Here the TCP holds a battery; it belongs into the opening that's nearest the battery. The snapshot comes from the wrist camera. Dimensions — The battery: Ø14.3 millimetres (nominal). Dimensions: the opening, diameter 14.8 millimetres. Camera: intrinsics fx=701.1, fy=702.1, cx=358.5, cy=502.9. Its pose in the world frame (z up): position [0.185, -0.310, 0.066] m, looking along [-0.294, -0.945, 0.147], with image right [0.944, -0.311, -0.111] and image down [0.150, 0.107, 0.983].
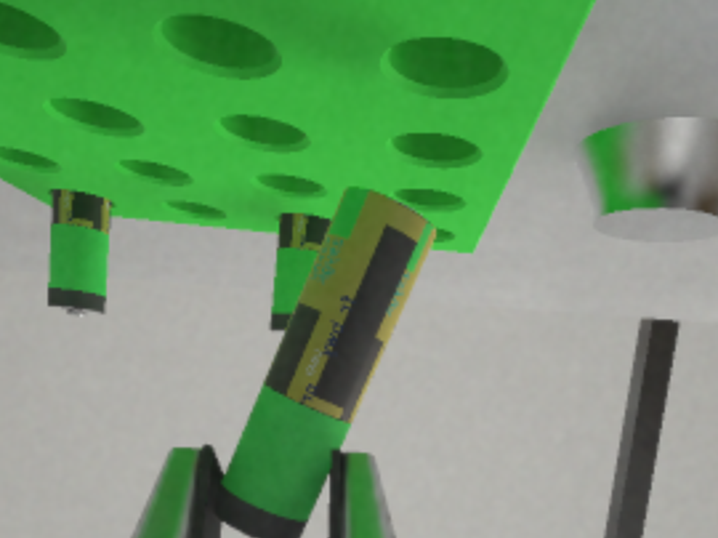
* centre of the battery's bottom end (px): (392, 210)
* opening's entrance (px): (443, 70)
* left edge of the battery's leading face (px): (346, 188)
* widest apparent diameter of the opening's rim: 114 px
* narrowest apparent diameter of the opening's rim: 53 px
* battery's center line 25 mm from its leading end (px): (320, 374)
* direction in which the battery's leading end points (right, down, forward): [0.41, -0.90, -0.16]
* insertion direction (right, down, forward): [0.11, -0.98, -0.15]
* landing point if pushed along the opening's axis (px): (406, 85)
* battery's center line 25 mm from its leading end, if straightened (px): (371, 388)

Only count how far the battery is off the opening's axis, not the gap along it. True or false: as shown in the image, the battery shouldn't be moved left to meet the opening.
True

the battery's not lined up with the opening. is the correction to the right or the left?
to the right

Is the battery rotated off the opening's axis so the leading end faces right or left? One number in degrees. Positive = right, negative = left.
+18

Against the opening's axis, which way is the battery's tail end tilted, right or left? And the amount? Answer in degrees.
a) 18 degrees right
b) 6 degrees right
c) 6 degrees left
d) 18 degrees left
d

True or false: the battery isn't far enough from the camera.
False

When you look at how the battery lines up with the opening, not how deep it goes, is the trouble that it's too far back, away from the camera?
Yes

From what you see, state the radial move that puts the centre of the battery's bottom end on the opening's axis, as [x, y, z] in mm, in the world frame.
[6.1, 3.8, 0.0]

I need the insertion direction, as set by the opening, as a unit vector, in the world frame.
[0.00, 0.00, -1.00]

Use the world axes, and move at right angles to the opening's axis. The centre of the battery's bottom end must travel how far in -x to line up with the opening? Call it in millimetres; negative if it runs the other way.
-6.1

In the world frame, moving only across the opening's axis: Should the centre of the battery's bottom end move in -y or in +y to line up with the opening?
+y

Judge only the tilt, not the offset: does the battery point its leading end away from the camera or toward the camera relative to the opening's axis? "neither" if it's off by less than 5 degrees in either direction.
neither
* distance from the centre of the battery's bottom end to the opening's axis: 7.2 mm
